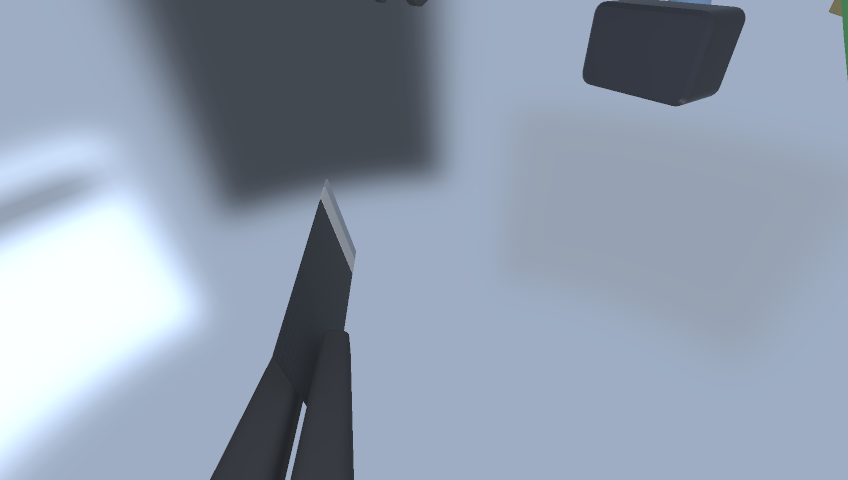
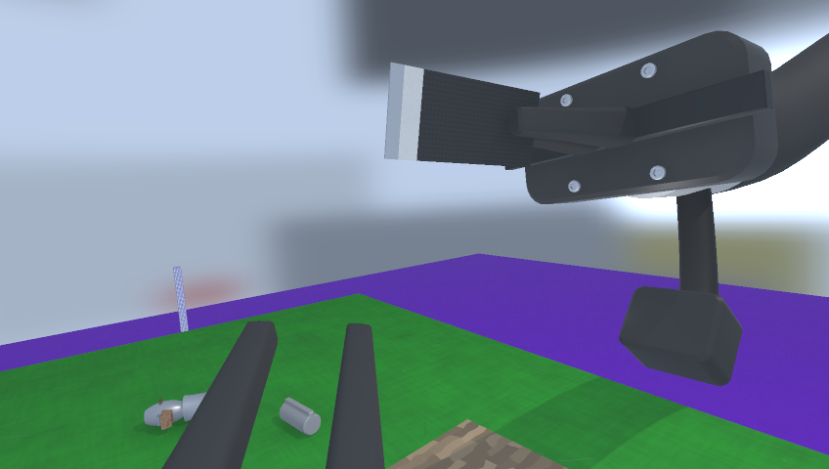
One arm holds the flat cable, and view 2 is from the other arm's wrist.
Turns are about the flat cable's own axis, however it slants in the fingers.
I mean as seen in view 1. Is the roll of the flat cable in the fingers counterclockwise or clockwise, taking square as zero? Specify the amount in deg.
counterclockwise, 15.1°
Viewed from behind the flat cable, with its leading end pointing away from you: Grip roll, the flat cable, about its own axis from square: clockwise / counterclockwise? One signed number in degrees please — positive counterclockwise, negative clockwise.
15.1
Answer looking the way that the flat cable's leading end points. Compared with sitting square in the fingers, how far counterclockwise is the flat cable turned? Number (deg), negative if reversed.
15.1
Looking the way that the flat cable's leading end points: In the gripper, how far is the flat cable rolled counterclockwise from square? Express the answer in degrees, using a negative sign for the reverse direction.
15.1
